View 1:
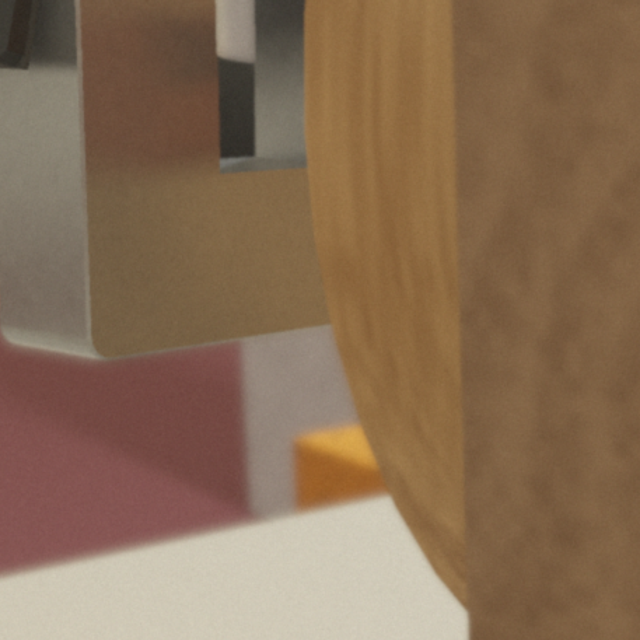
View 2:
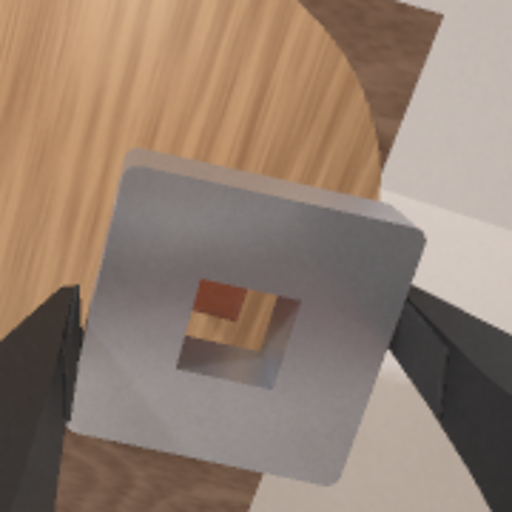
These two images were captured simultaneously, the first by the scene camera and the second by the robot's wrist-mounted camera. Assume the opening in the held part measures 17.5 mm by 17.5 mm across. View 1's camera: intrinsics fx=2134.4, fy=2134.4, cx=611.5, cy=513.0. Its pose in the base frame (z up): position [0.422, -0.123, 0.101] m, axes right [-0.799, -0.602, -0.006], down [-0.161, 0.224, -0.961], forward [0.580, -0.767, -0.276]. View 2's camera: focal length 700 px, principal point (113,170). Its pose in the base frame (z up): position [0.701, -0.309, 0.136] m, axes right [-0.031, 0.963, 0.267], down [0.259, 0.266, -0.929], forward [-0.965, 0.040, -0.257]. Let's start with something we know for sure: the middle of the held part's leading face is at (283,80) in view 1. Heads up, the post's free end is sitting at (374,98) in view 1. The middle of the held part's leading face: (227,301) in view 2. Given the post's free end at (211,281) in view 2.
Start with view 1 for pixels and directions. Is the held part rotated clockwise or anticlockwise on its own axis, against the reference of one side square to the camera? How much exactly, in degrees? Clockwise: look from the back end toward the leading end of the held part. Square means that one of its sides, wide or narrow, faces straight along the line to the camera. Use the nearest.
Clockwise, 3°

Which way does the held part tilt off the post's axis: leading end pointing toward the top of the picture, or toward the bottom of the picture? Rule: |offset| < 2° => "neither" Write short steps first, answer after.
Leading end at (283,80)
10 mm back along its center line: (214,76)
If it were straight, that would be at (214,76)
The difference has a component of 0.0 px toward the top of the picture
At about 9.96 px/mm, that's 0.0 / 9.96 = 0.0 mm
Its back end leans asin(0.0 / 10) = 0° that way
=> neither

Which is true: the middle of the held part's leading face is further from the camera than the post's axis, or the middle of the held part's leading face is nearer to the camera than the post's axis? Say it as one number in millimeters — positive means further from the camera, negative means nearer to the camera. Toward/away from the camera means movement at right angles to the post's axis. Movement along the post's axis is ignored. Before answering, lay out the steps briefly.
View 1: leading end at (283,80), post at (374,98)
View 2: leading end at (227,301), post at (211,281)
Let g be the gap along the axis, d the offset away from view 1's camera, and s the offset downward in view 1
s ≈ -1.1 mm
In view 1 it looks 9.1 mm out along the axis: 0.73 g - 0.68 d = 9.1
In view 2 it looks 2.0 mm across the axis (right is positive): -0.91 d - 0.41 s = 2.0
Solving: g = 10.9 mm, d = -1.7 mm
=> -1.7

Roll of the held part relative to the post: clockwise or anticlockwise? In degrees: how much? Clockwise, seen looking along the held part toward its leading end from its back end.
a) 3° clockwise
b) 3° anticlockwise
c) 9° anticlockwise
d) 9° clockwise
b

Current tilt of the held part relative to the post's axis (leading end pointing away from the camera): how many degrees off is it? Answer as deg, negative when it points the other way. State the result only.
0

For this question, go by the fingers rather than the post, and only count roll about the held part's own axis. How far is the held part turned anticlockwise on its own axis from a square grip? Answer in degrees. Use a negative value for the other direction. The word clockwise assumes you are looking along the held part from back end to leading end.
-15
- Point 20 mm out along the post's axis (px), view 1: (232,88)
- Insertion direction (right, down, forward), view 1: [0.80, 0.16, -0.58]
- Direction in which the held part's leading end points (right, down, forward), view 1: [0.80, 0.16, -0.58]
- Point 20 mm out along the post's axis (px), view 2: (223,328)
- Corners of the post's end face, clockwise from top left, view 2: (191,246), (250,262), (231,316), (174,300)
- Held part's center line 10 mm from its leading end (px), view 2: (235,326)
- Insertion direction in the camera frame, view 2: [0.03, -0.26, 0.97]
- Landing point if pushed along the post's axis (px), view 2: (221,278)
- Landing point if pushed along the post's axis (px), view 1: (363,85)
